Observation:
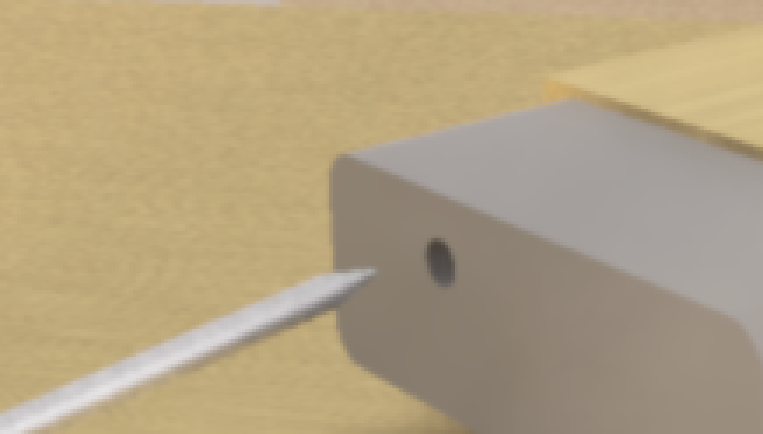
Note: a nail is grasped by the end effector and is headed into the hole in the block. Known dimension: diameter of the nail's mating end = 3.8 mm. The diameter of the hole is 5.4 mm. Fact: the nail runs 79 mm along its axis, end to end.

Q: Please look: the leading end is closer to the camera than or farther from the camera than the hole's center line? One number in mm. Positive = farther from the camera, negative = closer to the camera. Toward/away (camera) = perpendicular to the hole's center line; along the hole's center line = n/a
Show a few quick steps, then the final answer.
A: Leading end at (374,272), hole at (440,263)
Gap along the axis ≈ 9.2 mm
Pushed straight in, it lands at (448,251)
Its miss has a component of 11.1 px closer to the camera
Scale that way ≈ 5.16 px/mm
Offset = 11.1 / 5.16 = 2.2 mm
Answer: -2.2

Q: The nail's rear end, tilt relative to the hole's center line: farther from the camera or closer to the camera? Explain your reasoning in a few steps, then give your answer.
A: If it were straight, the nail would be seen about 59° from end-on
It's seen about 63° from end-on
Its rear end leans 63 - 59 = 4° farther from the camera, so its leading end points closer to the camera
Answer: Farther

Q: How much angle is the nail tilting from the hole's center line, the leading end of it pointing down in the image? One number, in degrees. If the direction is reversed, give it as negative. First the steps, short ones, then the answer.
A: Leading end at (374,272)
30 mm back along its center line: (115,386)
If it were straight, that would be at (108,347)
The difference has a component of 38.8 px down in the image
At about 10.66 px/mm, that's 38.8 / 10.66 = 3.6 mm
Its rear end leans asin(3.6 / 30) = 7° that way, so its leading end points up in the image
Answer: -7
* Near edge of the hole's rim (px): (454,259)
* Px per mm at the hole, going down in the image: 9.6
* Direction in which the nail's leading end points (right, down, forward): [0.79, -0.34, 0.51]
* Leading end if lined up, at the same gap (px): (367,284)
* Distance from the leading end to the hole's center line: 2.4 mm
